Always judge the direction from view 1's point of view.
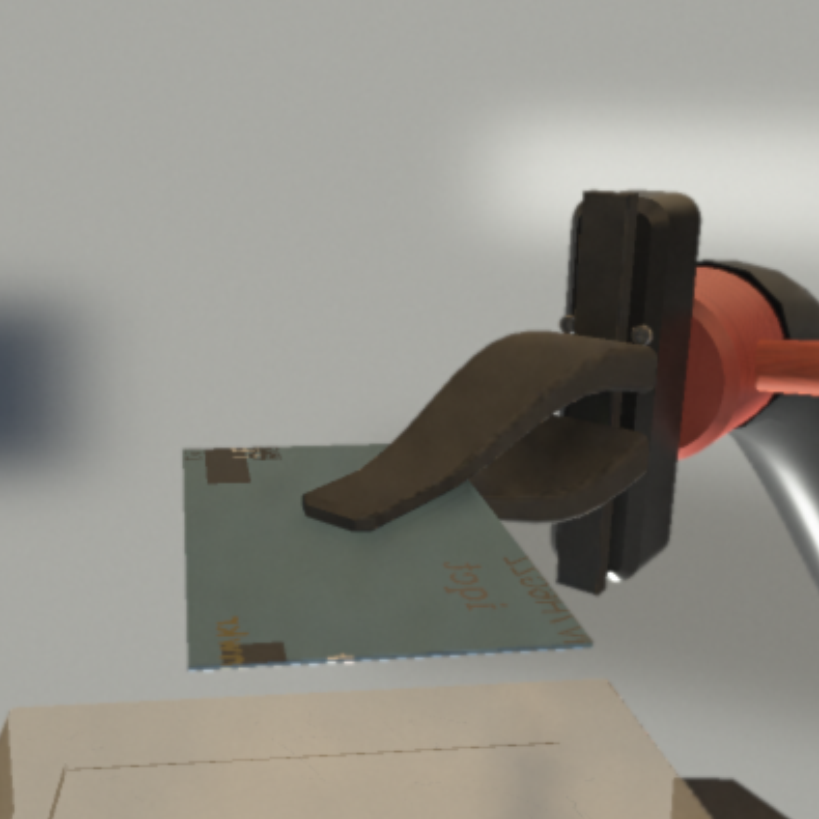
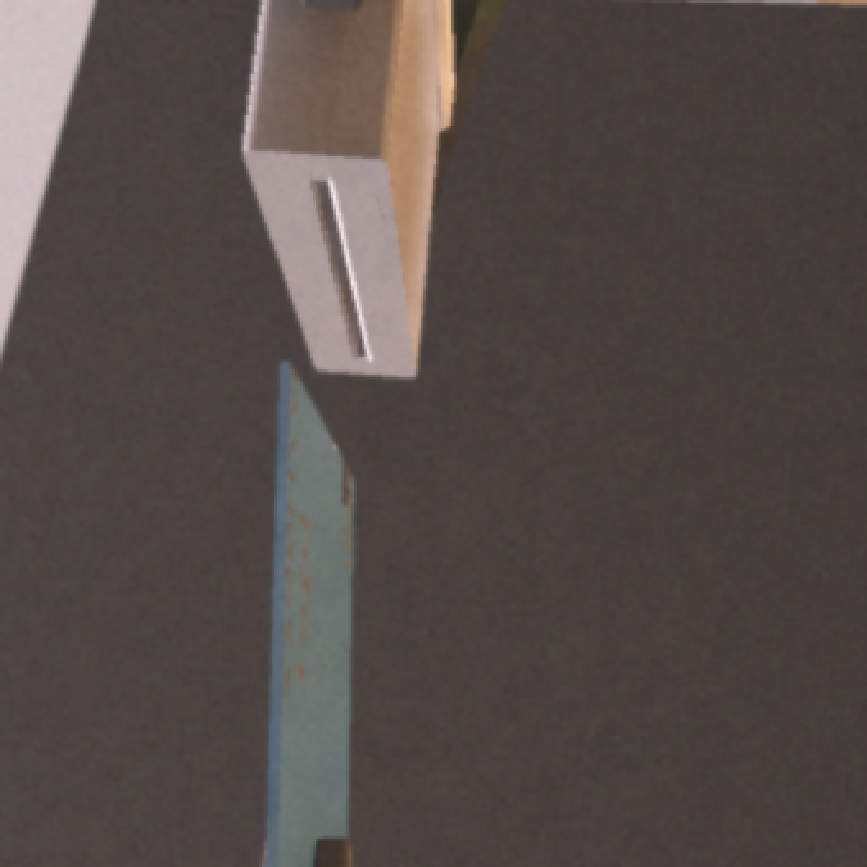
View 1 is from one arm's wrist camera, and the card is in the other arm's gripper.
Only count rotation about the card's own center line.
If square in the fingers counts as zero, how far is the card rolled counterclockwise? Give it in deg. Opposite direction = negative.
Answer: -1
